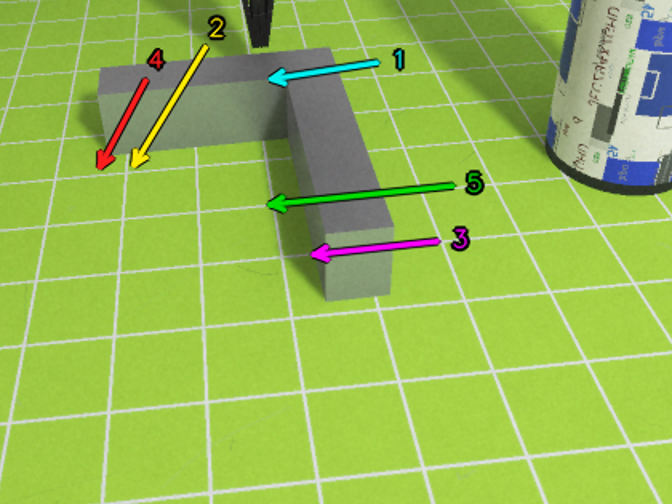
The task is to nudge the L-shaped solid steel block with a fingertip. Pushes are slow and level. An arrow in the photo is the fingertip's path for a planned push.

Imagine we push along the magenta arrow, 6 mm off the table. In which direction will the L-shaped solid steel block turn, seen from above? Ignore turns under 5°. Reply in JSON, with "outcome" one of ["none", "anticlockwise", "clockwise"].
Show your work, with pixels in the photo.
The push goes from (437, 241) to (314, 254).
In the photo, it goes mostly left.
The center of mass is at (271, 135). Projected to the push's height, it's at (272, 152).
The push's line passes below the center of mass.
Pushing left, below the center of mass, turns it clockwise.
Answer: {"outcome": "clockwise"}
